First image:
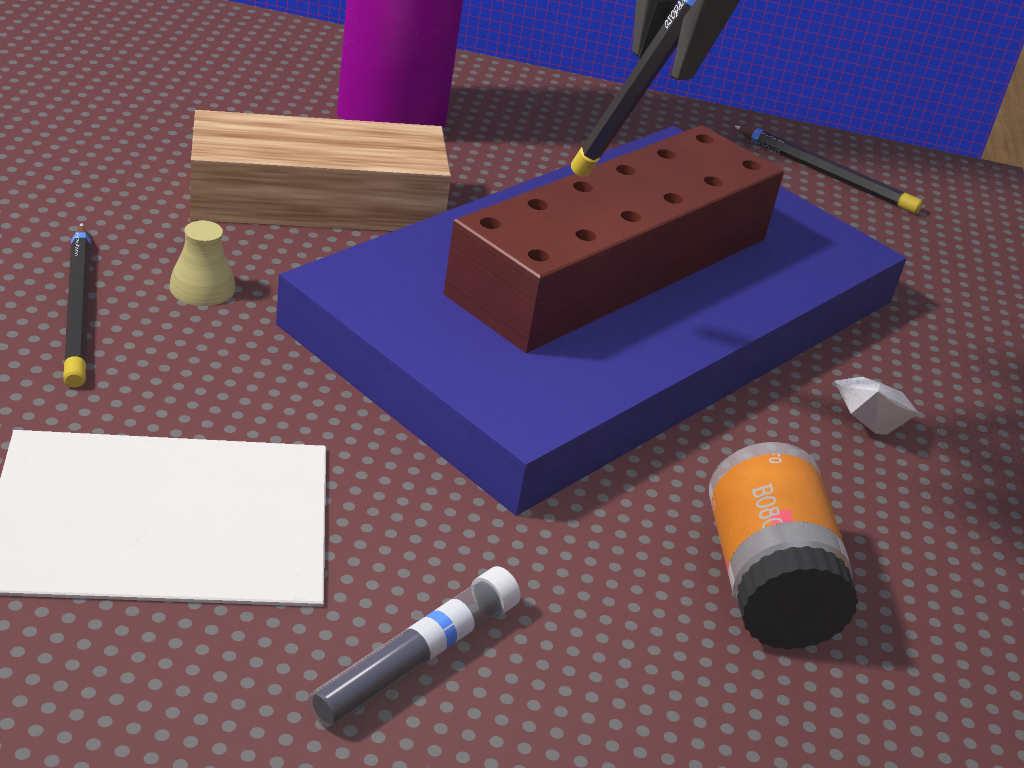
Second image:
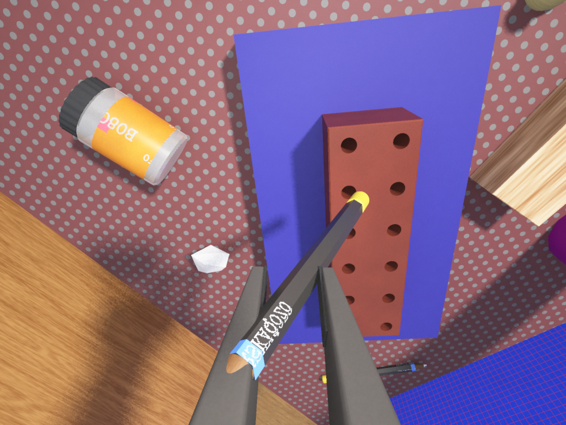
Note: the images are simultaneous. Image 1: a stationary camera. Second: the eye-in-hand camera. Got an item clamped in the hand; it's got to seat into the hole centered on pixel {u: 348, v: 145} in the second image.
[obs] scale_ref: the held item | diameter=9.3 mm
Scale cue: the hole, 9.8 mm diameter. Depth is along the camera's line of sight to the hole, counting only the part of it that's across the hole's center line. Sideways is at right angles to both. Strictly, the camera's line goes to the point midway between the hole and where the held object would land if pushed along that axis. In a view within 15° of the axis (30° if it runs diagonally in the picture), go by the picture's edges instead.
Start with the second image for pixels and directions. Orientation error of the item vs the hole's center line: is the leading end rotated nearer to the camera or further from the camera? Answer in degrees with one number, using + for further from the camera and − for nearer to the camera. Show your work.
Leading end at (360,199)
50 mm back along its center line: (329,242)
If it were straight, that would be at (385,254)
The difference has a component of 26.3 px nearer to the camera
At about 2.13 px/mm, that's 26.3 / 2.13 = 12.3 mm
Its back end leans asin(12.3 / 50) = 14° that way, so its leading end points further from the camera
=> 14
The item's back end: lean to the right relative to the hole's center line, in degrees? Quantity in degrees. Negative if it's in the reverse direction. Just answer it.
-20
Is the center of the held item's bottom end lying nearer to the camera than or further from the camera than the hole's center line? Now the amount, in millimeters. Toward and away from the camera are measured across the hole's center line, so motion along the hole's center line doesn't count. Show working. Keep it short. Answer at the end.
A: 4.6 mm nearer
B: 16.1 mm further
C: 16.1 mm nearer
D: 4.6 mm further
The second image: leading end at (360,199), hole at (348,145)
The first image: leading end at (579,169), hole at (538,255)
Let g be the gap along the axis, d the offset away from the second image's camera, and s the offset to the right in the second image
s ≈ -7.0 mm
In the second image it looks 27.3 mm out along the axis: 0.32 g + 0.95 d + 0.05 s = 27.3
In the first image it looks 40.0 mm out along the axis: 0.85 g + 0.51 d + 0.14 s = 40.0
Solving: g = 38.5 mm, d = 16.1 mm
=> B
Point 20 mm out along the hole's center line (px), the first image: (545,217)
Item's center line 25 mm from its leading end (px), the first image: (603,134)
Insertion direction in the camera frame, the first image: [-0.14, 0.79, 0.60]
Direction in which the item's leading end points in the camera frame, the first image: [-0.36, 0.47, 0.81]
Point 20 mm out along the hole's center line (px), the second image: (354,155)
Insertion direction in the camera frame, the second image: [0.03, -0.47, 0.88]
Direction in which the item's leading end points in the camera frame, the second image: [0.45, -0.38, 0.81]
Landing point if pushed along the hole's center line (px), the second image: (349,172)
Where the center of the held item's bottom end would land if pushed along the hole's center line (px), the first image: (565,243)
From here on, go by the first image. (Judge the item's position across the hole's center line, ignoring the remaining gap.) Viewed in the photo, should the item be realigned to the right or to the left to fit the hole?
Left
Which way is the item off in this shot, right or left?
It's off to the right.
